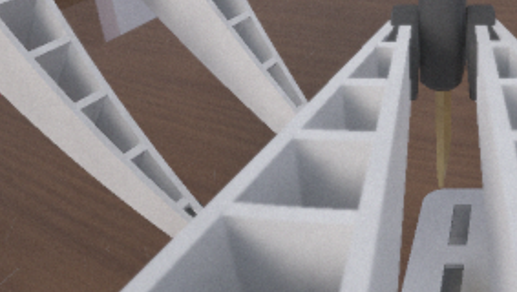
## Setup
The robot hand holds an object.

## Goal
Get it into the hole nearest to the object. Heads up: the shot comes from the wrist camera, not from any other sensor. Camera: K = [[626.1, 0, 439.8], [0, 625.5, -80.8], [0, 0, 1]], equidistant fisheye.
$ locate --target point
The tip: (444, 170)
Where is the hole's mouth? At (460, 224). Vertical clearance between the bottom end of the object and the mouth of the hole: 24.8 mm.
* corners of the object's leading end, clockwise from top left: (446, 154), (449, 154), (442, 187), (438, 186)
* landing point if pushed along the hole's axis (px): (451, 233)
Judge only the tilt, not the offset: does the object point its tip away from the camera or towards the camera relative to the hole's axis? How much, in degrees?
away, 0.6°
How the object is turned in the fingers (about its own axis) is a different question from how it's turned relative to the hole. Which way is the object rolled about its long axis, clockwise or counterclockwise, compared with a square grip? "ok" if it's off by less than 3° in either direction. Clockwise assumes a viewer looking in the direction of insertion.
clockwise
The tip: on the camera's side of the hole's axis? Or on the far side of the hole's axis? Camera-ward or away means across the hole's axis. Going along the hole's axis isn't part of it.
camera's side
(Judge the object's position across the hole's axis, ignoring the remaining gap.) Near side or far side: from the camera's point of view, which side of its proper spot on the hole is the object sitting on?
Near side
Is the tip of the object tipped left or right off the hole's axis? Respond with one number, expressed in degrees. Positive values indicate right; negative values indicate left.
-4.6
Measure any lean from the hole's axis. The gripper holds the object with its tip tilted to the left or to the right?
The tip is tilted to the left.
